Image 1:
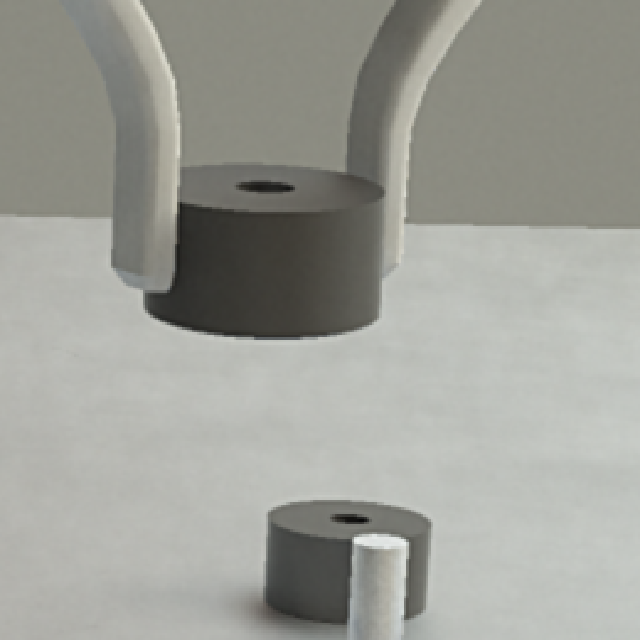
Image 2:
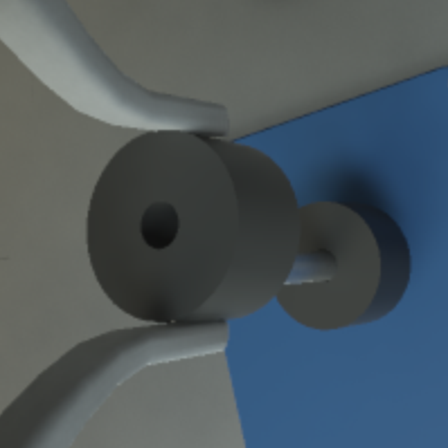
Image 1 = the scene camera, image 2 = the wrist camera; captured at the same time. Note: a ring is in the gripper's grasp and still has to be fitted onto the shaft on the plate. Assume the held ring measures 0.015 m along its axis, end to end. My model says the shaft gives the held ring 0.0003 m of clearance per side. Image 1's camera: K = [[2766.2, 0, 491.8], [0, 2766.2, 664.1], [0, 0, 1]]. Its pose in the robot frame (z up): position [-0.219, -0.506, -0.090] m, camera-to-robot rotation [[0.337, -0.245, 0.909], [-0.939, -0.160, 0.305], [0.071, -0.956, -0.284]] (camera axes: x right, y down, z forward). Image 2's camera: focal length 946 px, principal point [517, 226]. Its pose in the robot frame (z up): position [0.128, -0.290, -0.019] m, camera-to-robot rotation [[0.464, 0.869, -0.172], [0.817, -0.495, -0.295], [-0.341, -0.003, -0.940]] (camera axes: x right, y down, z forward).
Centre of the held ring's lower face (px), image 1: [262, 310]
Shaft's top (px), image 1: [380, 541]
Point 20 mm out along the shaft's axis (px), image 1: [390, 376]
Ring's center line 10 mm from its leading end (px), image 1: [264, 227]
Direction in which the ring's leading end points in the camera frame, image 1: [-0.05, 0.93, 0.35]
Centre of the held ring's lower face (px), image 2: [227, 231]
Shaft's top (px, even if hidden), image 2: [244, 271]
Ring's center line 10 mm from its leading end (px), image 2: [183, 227]
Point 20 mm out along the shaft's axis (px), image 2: [172, 275]
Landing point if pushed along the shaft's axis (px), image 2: [314, 231]
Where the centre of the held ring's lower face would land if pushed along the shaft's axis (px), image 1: [252, 519]

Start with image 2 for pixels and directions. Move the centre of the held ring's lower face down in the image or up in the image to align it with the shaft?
Down

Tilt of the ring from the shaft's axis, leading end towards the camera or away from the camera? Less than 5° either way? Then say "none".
none

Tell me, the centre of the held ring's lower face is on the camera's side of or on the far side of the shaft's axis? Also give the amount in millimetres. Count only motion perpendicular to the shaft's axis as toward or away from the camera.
Camera's side, 16 mm

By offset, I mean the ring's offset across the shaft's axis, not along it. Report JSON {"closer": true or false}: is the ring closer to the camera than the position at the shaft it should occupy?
{"closer": true}

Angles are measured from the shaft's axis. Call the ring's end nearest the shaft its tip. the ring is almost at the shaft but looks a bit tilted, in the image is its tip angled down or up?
its tip is angled down.

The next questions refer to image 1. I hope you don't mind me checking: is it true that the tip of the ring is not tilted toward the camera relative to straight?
Yes

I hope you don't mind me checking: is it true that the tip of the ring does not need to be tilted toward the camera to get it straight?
No
